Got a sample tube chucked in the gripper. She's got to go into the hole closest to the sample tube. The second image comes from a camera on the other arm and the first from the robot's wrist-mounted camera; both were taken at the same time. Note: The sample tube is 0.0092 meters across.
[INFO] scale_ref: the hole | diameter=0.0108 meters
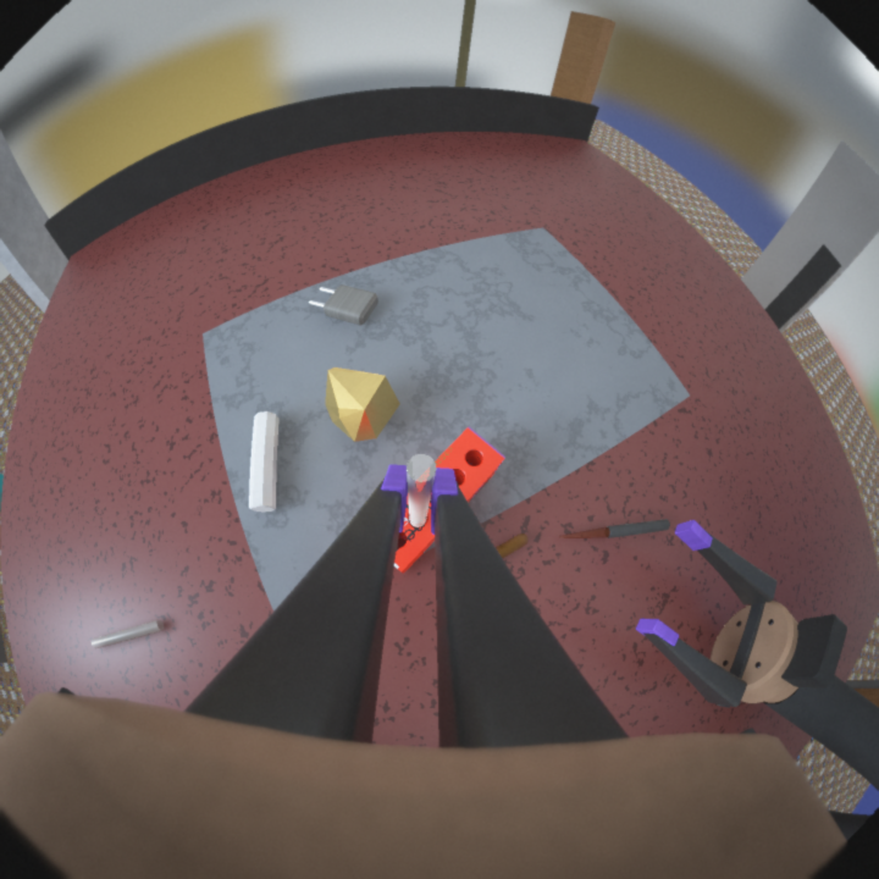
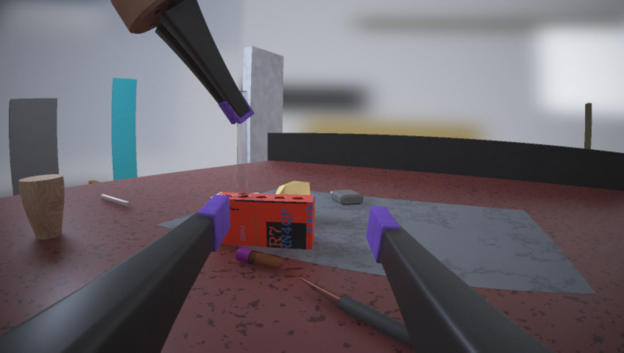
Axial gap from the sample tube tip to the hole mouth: 2.4 mm
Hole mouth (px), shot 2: (244, 196)
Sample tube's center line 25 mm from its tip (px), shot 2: (242, 166)
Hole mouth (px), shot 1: (417, 517)
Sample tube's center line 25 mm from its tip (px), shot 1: (418, 510)
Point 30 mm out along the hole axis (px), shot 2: (243, 163)
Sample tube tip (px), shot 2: (242, 193)
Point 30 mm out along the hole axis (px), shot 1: (418, 506)
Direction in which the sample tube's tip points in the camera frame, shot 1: [-0.07, 0.39, 0.92]

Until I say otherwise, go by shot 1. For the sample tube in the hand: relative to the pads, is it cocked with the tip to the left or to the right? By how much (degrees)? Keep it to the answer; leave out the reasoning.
0.0°
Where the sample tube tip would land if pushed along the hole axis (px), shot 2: (242, 196)

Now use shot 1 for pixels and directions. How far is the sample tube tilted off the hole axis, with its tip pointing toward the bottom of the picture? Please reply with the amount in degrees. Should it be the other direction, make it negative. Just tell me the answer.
0.0
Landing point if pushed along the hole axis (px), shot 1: (417, 520)
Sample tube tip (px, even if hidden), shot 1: (417, 519)
